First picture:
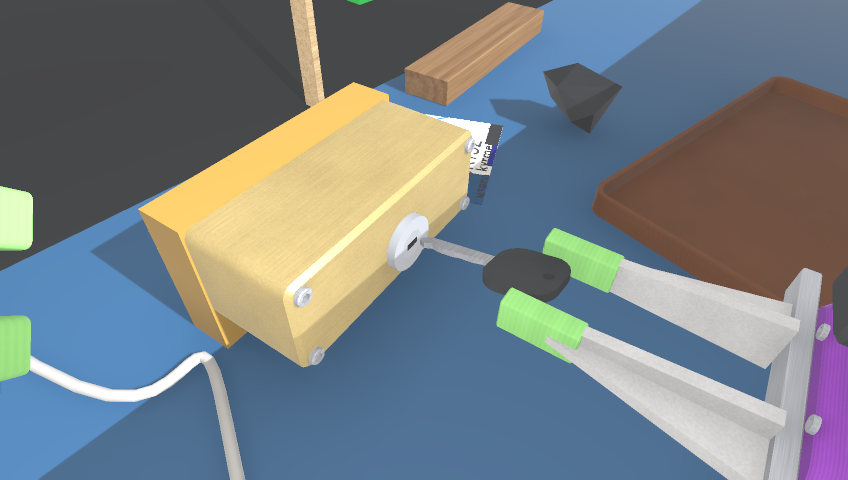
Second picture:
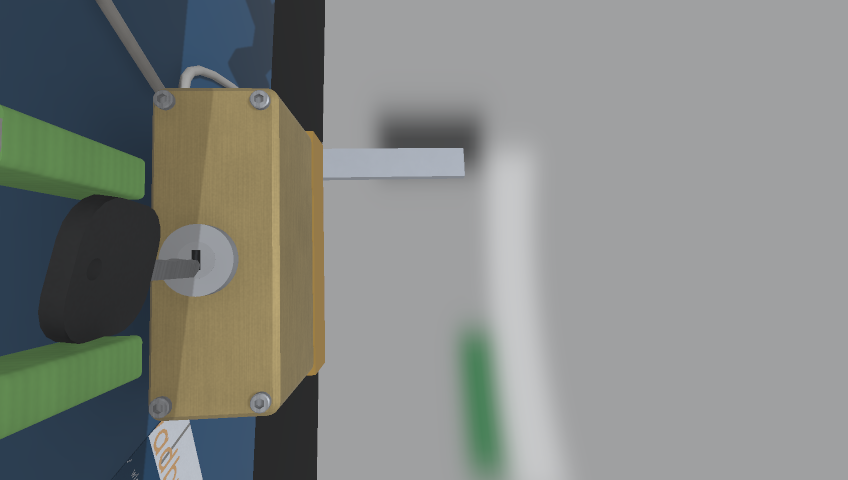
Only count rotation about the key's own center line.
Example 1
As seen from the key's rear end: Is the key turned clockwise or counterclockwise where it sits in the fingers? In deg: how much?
clockwise, 10.8°
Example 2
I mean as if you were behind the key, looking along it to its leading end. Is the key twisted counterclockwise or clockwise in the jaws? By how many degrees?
clockwise, 10.8°
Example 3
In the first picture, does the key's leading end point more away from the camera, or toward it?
away
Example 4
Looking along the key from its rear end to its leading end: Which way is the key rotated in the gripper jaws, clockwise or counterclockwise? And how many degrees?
clockwise, 10.8°
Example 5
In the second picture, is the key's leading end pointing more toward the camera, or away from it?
away
